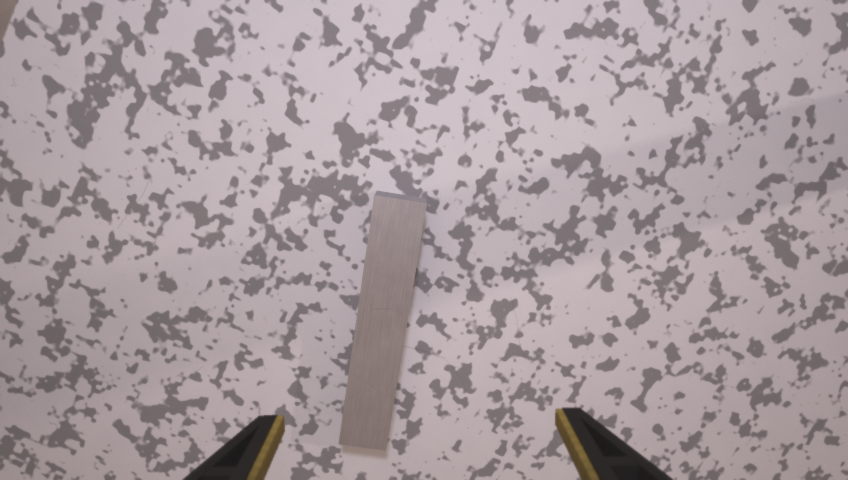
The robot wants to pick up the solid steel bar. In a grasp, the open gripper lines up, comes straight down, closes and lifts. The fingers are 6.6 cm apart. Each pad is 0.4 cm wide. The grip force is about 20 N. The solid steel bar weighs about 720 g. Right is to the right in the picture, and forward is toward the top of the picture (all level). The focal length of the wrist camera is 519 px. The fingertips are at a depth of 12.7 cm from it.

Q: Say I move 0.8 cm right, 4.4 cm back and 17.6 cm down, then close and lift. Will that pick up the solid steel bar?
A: No.

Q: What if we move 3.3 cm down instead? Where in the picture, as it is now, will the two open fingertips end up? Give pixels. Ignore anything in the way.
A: (311, 362) and (526, 357)

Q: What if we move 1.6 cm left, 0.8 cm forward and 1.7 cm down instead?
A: (239, 364) and (481, 358)

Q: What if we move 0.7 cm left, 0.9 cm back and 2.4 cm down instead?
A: (280, 404) and (506, 398)
